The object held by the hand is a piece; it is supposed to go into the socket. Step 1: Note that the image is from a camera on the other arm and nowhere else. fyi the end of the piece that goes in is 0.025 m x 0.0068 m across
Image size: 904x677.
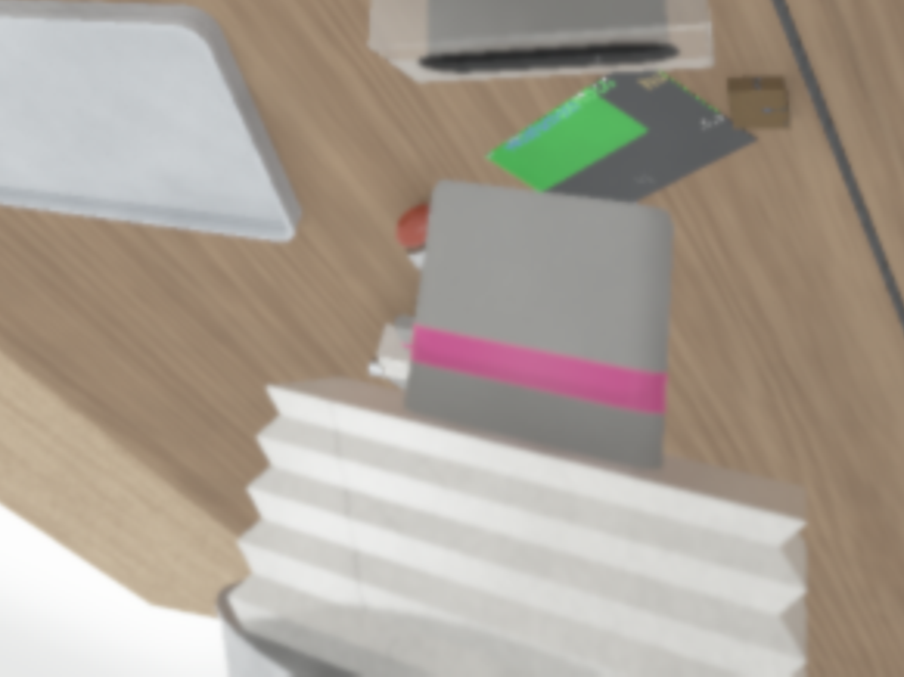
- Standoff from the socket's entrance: 13 mm
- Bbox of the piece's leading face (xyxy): [439, 180, 667, 211]

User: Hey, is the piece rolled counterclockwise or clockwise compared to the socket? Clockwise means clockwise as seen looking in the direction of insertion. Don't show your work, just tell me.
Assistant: Counterclockwise

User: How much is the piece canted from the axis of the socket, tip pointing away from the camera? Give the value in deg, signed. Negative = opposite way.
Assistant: -2

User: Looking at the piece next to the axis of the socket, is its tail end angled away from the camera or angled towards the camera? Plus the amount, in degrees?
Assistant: Away, 2°
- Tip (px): (548, 195)
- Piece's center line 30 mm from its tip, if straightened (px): (559, 538)
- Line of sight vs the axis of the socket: 75°
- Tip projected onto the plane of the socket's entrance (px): (544, 70)
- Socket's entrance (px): (543, 58)
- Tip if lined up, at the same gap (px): (547, 189)

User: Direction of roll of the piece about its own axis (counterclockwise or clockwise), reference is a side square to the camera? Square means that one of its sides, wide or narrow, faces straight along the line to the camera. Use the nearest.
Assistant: Counterclockwise

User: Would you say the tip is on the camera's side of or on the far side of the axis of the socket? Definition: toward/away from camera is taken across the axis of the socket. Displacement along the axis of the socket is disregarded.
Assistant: Far side

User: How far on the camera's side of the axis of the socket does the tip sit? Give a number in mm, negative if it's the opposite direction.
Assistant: -5
